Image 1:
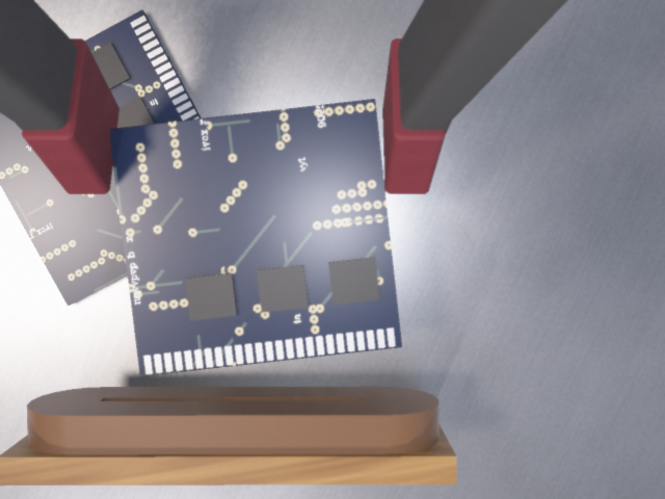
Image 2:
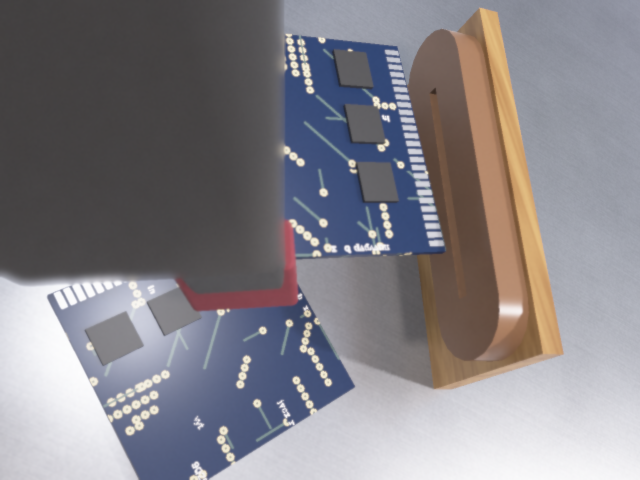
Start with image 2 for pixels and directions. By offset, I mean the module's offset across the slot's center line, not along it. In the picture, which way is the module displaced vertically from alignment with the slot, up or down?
Up
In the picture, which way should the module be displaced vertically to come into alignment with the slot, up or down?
Down
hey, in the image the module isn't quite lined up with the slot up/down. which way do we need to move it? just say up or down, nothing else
down
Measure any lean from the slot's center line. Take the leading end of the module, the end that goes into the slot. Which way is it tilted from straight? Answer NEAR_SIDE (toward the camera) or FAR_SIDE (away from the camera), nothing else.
FAR_SIDE
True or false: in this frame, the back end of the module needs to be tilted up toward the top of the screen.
True
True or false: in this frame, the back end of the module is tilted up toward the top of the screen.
False
